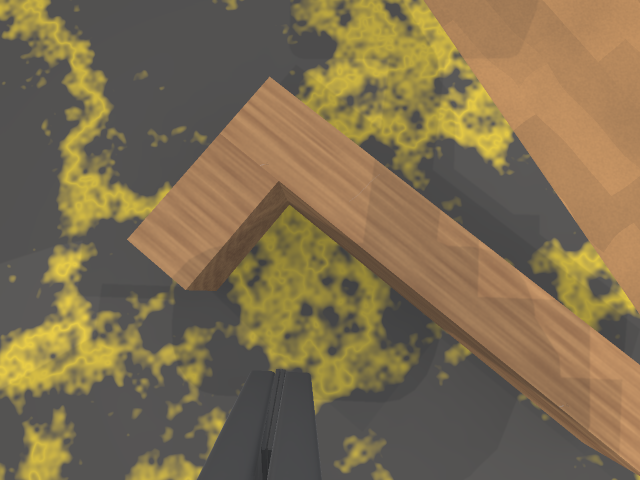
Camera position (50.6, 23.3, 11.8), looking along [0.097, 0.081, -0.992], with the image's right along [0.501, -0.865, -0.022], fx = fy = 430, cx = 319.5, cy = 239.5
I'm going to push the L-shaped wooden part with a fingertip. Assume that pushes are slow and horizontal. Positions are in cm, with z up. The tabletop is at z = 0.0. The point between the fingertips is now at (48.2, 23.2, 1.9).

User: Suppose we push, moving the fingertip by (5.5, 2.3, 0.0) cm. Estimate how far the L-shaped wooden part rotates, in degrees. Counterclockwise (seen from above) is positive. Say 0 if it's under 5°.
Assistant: -18

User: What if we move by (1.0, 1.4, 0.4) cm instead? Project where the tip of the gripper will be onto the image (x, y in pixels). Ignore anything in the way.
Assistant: (247, 324)

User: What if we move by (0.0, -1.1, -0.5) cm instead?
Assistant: (325, 413)

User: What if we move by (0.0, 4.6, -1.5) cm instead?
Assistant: (139, 289)

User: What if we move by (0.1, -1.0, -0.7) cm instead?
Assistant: (323, 405)
